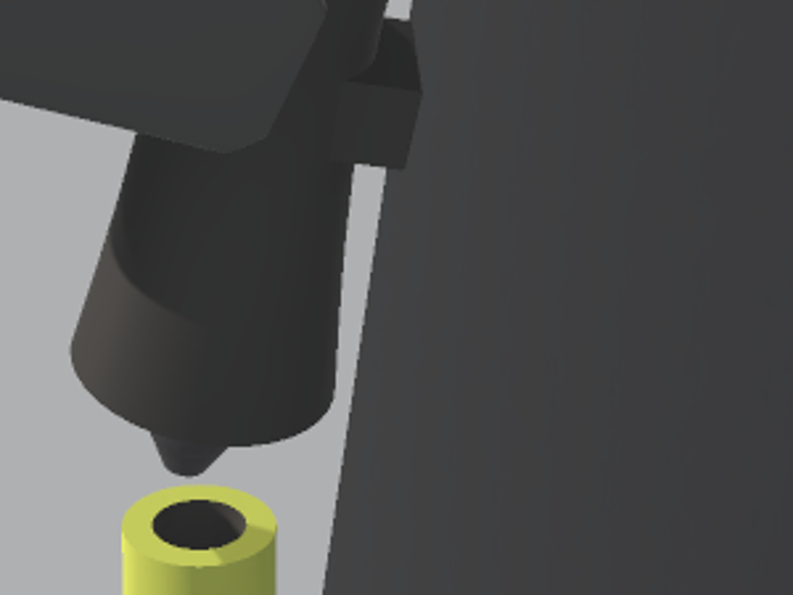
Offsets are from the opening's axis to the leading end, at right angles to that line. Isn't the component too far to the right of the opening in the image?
No
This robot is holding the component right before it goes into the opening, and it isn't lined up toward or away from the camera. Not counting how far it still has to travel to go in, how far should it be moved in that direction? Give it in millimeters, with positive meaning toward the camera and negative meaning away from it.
+2.2 mm
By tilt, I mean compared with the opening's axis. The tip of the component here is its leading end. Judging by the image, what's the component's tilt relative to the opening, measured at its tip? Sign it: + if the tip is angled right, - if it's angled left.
-9°
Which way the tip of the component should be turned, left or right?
It should be turned to the right.
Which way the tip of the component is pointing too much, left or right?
It points too much to the left.
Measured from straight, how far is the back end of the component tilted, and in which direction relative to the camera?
7°, toward the camera
